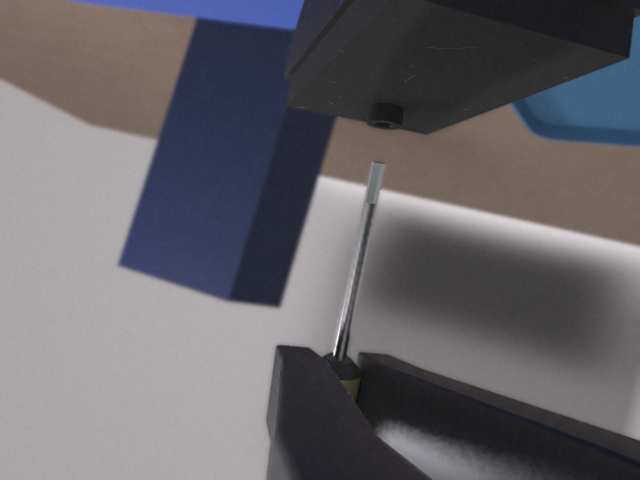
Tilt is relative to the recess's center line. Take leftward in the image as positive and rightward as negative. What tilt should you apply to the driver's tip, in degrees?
4°
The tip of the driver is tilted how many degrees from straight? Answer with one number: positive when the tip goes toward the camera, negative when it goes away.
+13°
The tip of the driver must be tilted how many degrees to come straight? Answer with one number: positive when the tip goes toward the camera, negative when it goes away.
-13°
